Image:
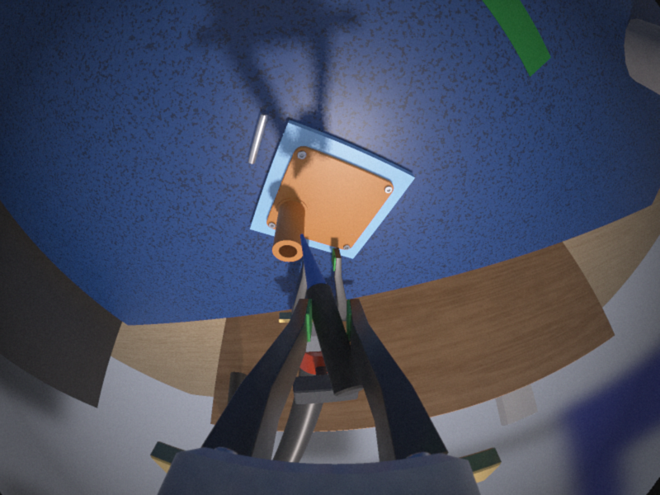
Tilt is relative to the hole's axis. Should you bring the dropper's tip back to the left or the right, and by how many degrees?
The right, 13°
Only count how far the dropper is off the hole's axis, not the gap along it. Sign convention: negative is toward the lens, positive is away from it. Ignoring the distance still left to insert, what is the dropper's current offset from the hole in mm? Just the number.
-16.8
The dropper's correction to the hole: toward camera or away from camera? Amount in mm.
Away from camera, 16.8 mm.
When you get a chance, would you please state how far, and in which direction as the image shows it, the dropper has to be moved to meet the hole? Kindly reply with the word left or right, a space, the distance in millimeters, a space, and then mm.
left 8.3 mm
